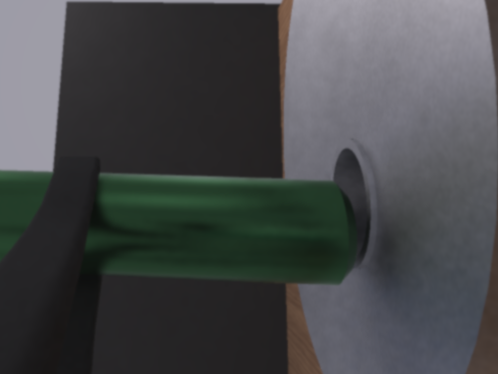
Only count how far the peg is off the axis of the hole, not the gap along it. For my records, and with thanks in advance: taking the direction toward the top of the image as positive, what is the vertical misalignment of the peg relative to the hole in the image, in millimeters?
-5 mm
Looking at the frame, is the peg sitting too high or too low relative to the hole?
Too low
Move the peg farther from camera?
Yes
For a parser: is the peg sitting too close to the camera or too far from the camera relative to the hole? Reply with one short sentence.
It is too close to the camera.
